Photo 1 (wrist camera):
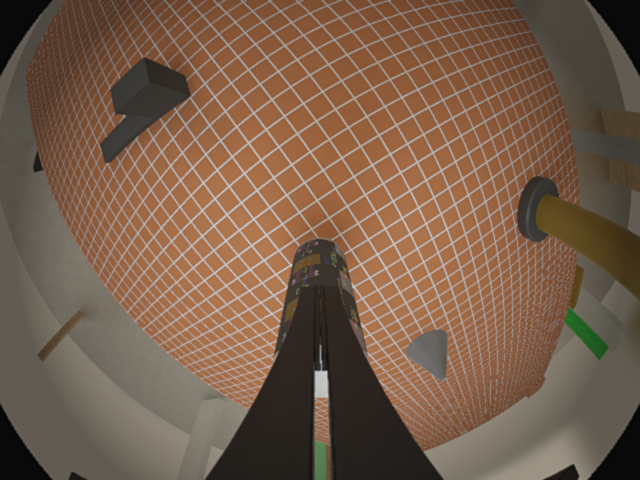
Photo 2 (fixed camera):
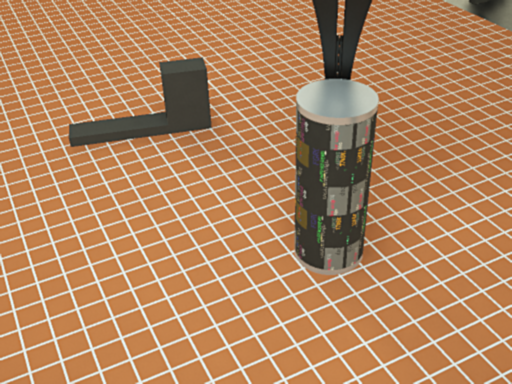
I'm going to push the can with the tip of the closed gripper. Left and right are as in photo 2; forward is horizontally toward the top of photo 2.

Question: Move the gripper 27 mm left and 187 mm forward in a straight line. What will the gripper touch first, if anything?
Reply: Nothing
